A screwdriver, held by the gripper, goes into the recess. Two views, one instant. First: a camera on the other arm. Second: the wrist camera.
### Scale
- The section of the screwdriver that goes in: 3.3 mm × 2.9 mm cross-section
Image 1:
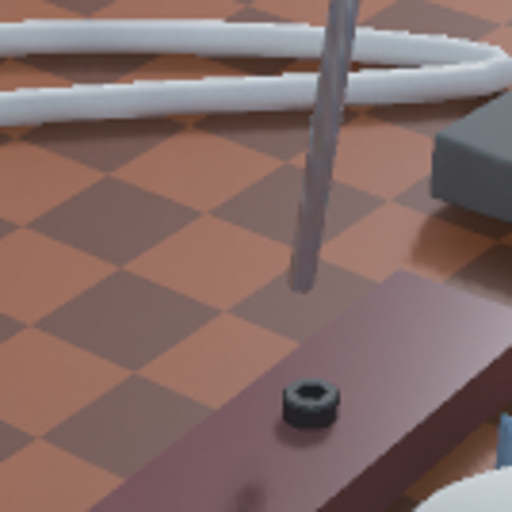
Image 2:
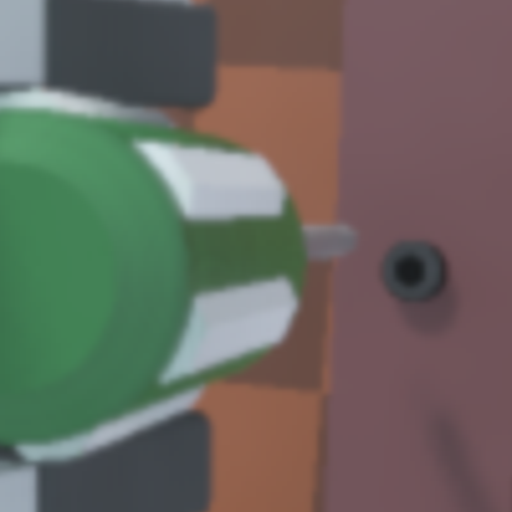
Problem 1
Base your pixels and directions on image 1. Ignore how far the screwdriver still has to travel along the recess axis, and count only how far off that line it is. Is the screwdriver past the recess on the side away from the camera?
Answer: Yes
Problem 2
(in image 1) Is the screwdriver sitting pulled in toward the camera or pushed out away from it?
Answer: Pushed out away from the camera, 5 mm.
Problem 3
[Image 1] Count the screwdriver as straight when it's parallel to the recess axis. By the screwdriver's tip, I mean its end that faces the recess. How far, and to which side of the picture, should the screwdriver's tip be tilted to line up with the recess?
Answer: 6° to the right
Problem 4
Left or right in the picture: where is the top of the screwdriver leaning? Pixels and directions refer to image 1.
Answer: Right
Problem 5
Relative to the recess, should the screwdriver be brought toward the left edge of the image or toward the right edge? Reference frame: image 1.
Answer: It should be brought toward the right edge.
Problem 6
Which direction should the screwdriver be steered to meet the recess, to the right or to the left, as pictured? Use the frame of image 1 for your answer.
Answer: It should be steered to the right.
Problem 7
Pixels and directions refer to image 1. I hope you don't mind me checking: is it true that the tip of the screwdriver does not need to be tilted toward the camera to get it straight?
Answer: No
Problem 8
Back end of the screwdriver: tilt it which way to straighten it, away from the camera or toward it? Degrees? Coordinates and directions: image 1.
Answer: Away from the camera, 8°
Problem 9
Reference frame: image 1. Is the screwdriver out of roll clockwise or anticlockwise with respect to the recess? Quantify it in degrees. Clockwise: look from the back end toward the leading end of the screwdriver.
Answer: Hard to tell from this view: somewhere between 14° clockwise and 27° anticlockwise. I'd look again from closer, or from another side.
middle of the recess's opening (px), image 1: (311, 391)
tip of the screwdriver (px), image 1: (300, 286)
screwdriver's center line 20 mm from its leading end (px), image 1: (322, 144)
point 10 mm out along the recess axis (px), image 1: (313, 320)
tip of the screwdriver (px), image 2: (343, 239)
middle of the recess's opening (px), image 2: (409, 270)
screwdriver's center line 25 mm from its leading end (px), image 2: (301, 244)
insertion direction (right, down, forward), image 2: [0.33, 0.10, 0.94]
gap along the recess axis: 12 mm
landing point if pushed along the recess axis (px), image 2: (376, 243)
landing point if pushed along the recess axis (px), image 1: (297, 370)
